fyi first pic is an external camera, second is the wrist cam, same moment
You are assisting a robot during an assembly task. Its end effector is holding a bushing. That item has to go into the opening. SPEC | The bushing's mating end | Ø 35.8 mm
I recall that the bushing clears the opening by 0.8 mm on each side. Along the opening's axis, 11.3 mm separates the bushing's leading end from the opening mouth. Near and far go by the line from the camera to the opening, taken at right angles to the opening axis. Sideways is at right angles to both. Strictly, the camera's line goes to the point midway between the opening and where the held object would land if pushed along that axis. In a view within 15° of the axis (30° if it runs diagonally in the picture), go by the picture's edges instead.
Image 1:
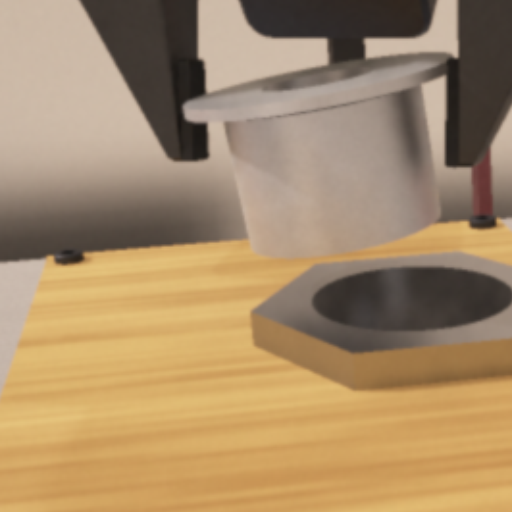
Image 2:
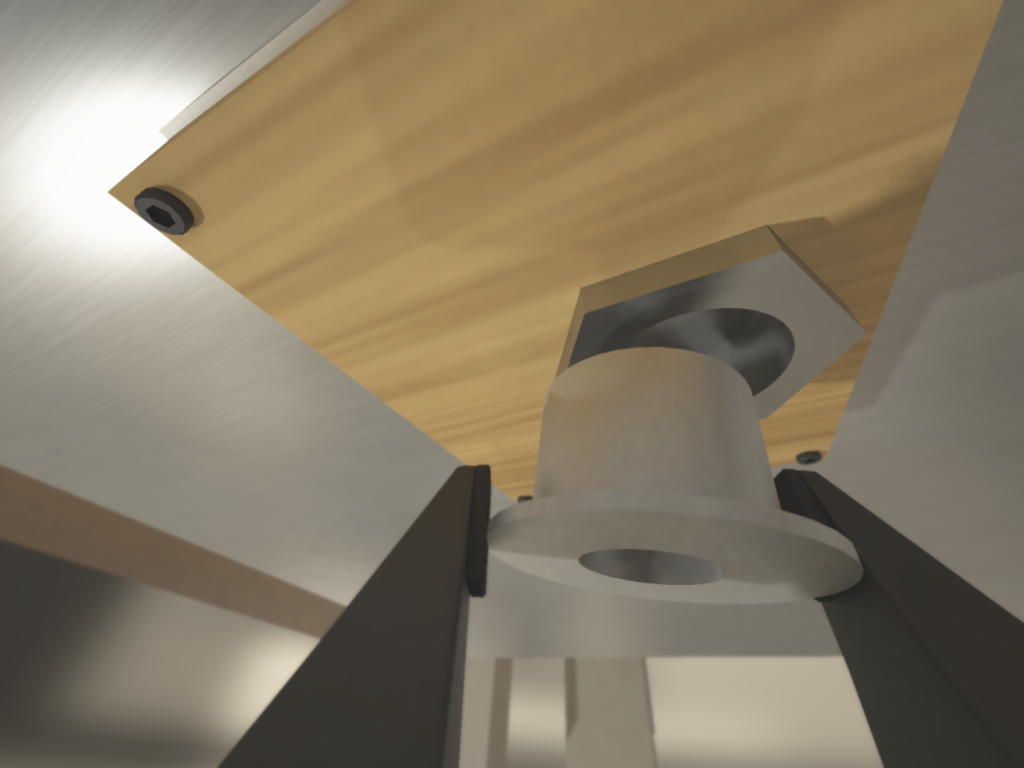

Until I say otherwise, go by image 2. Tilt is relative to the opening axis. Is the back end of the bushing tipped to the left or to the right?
left

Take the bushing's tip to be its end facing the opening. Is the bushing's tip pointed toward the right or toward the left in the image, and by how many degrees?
Toward the right, 7°

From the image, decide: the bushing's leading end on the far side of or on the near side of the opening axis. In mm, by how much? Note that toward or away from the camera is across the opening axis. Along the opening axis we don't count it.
Near side, 8.7 mm

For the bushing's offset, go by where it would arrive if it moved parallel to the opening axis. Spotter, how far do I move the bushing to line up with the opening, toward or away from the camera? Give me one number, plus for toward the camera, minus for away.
-8.7 mm
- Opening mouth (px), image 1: (412, 296)
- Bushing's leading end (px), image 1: (345, 228)
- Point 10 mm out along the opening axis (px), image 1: (411, 243)
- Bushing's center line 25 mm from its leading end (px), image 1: (320, 90)
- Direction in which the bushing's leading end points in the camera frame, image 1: [0.17, 0.90, 0.40]
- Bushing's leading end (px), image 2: (640, 411)
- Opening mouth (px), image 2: (690, 374)
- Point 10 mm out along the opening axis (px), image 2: (704, 415)
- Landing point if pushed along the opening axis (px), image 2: (630, 363)
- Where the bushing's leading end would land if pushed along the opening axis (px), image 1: (348, 287)
